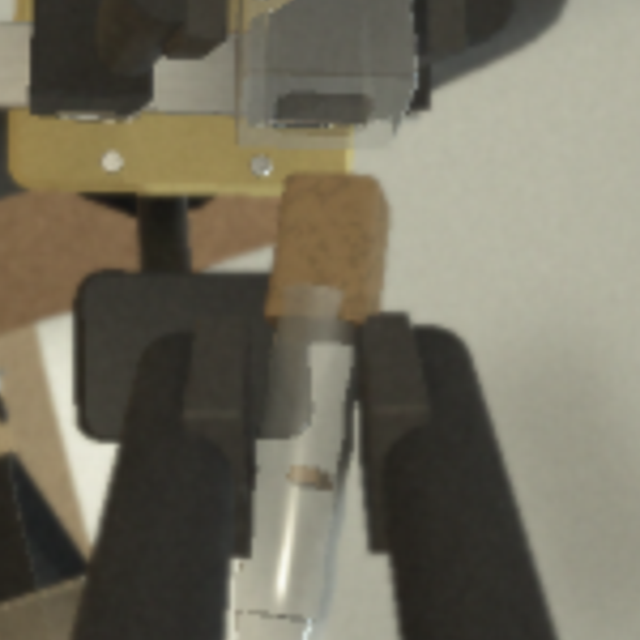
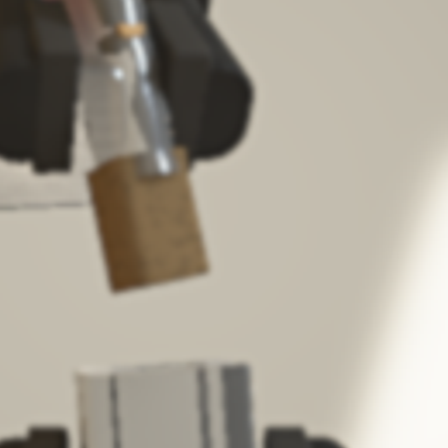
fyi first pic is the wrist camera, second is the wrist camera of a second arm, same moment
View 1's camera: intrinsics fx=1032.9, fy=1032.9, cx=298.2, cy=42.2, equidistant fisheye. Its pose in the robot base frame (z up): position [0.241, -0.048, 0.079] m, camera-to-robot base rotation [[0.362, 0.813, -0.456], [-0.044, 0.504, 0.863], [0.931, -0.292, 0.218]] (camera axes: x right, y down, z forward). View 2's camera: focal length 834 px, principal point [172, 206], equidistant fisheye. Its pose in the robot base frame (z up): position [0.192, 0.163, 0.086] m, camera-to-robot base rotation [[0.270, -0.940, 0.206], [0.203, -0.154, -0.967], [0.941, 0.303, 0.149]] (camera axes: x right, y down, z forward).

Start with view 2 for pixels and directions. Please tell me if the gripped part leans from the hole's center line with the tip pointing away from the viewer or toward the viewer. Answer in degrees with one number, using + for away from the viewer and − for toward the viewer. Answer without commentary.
+2

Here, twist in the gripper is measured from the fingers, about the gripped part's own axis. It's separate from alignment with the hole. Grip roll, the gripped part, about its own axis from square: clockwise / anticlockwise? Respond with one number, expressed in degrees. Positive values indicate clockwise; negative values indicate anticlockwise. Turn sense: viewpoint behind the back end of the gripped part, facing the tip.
-13

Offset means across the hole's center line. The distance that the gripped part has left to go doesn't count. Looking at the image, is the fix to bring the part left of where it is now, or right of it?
The fix is to bring it left.

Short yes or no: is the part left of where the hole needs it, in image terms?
No

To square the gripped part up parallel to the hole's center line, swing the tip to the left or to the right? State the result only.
left

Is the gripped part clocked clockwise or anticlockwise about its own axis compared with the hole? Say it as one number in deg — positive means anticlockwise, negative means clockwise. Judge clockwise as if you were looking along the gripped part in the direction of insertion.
+19

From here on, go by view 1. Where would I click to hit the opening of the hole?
[322, 115]

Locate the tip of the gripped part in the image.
[339, 192]

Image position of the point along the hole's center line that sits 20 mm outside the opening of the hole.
[328, 278]

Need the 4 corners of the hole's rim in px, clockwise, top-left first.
[277, 92], [377, 93], [362, 136], [270, 134]

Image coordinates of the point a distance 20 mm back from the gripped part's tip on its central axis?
[317, 365]

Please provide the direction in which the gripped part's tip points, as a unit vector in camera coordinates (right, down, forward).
[0.13, -0.86, 0.50]

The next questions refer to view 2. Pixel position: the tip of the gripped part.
[160, 284]

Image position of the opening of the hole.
[156, 366]

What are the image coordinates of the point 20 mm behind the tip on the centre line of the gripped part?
[127, 133]

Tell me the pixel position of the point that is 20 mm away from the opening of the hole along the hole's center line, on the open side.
[146, 207]

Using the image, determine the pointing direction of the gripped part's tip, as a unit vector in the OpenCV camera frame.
[0.21, 0.97, -0.10]

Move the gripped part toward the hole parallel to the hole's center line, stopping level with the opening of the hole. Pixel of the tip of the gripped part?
[165, 365]

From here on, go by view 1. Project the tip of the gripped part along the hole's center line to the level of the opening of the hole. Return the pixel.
[335, 109]
